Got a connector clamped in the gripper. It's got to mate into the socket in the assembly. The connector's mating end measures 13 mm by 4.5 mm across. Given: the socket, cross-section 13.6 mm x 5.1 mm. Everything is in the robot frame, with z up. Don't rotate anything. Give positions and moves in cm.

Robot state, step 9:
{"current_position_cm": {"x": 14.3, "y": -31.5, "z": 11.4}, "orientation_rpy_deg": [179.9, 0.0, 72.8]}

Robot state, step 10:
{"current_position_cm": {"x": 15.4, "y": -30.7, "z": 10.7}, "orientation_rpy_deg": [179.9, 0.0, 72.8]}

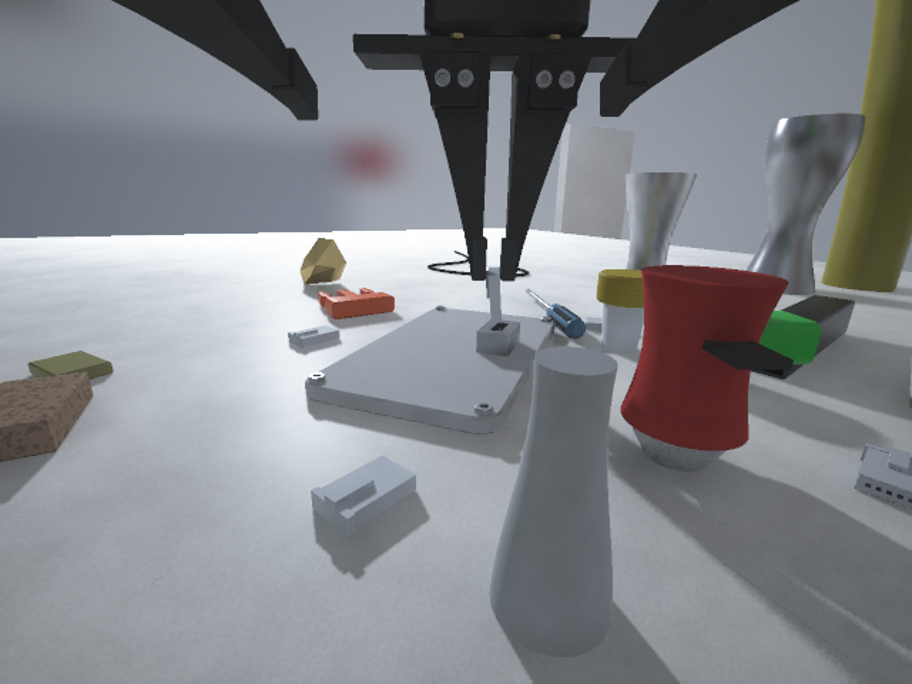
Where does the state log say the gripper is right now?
{"x": 15.4, "y": -30.7, "z": 10.7}
